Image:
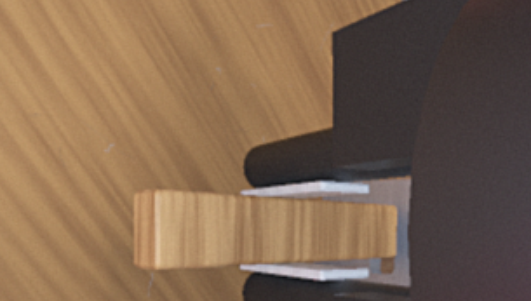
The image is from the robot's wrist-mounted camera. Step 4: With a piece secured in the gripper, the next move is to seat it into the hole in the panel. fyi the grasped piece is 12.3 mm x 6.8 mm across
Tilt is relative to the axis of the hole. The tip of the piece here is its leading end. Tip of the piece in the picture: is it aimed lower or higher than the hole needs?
higher

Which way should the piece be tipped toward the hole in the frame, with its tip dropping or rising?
dropping

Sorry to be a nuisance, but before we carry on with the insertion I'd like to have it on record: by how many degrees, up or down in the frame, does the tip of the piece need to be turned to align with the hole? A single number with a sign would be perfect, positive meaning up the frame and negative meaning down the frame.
-6°

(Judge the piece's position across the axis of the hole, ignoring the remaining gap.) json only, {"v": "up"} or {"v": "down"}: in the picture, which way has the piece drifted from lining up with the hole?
{"v": "up"}

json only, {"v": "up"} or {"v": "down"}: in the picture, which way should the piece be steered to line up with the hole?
{"v": "down"}

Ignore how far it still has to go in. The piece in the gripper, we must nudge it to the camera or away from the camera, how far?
Away from the camera, 2.4 mm.

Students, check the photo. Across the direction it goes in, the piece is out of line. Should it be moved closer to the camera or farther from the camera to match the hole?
Farther

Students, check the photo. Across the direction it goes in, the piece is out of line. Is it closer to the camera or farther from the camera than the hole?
Closer
